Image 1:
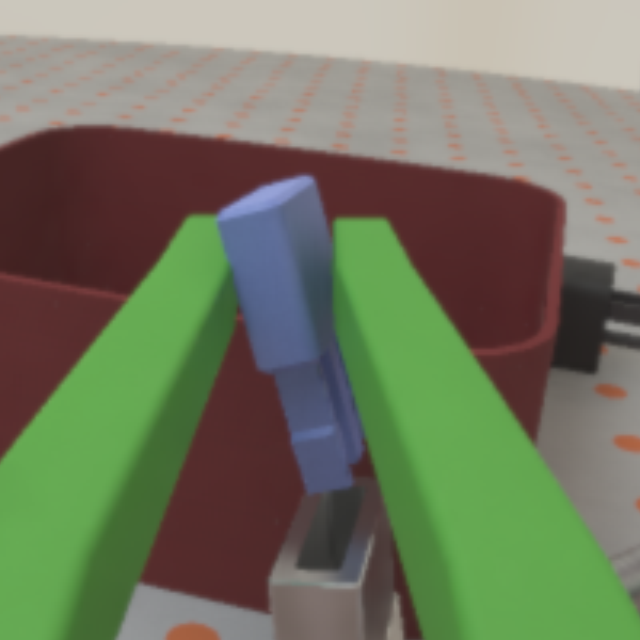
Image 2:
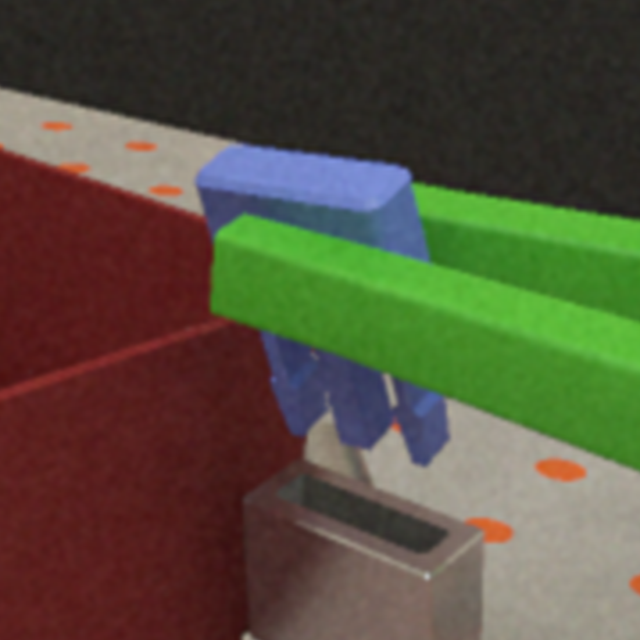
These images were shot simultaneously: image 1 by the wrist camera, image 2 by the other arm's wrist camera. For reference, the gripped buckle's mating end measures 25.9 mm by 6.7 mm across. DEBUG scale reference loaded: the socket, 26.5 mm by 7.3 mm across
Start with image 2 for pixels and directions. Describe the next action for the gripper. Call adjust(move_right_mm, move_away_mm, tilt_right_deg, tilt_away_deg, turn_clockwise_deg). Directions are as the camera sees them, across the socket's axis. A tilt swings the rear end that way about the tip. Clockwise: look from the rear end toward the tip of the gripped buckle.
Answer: adjust(-1.2, -1.7, 12, 6, 2)
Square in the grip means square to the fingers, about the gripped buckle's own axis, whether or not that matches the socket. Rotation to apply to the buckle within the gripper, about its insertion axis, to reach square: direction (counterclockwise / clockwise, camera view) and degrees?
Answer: counterclockwise, 11.1°
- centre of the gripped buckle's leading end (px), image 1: x=341, y=461
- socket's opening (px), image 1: x=332, y=525
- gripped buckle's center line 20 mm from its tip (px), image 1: x=307, y=340
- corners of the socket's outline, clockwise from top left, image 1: x=325, y=485, x=367, y=486, x=341, y=572, x=293, y=569
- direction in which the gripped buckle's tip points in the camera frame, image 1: [0.26, 0.95, 0.16]
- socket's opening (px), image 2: x=361, y=513
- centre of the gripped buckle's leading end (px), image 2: x=369, y=435
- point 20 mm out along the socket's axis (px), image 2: x=359, y=390
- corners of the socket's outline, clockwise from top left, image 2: x=272, y=494, x=303, y=472, x=453, y=532, x=423, y=556
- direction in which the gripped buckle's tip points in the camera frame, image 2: [0.25, 0.79, 0.56]
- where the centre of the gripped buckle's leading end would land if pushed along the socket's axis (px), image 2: x=369, y=506
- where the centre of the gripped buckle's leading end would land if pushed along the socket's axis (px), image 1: x=345, y=525
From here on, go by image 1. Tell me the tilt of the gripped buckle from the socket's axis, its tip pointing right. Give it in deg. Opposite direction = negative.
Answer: +10.6
